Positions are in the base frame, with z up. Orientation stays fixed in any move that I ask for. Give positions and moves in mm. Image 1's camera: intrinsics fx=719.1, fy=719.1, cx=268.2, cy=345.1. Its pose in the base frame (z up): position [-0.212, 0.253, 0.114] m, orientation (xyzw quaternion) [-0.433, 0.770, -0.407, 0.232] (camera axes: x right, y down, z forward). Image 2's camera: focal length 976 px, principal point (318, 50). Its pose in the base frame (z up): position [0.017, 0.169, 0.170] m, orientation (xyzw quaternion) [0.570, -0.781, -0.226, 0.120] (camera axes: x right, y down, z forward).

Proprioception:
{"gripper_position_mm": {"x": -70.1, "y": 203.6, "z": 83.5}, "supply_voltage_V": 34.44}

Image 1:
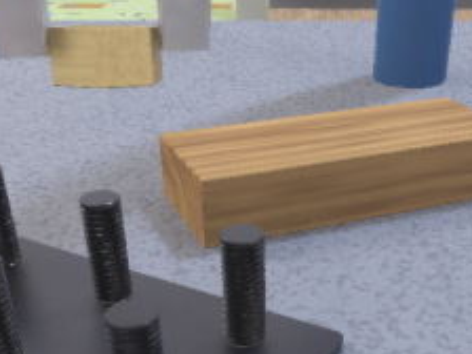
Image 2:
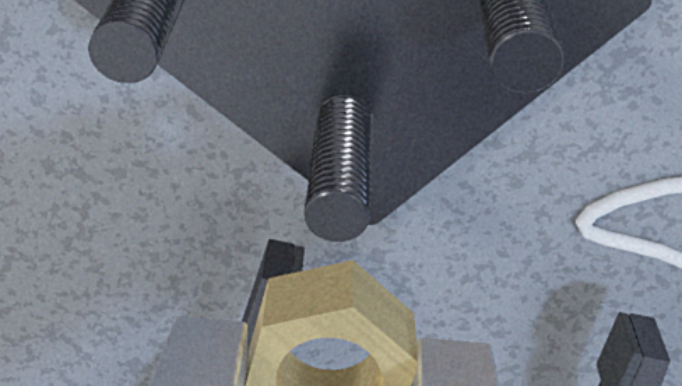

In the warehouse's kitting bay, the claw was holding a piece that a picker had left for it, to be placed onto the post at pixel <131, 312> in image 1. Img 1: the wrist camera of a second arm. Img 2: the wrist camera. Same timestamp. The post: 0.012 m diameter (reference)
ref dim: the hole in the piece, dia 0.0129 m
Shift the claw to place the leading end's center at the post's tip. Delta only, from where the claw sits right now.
{"x": -15.3, "y": 6.7, "z": -42.8}

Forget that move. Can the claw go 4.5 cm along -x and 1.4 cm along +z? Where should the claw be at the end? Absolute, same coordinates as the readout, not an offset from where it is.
{"x": -115.1, "y": 203.6, "z": 97.5}

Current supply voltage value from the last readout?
34.44 V
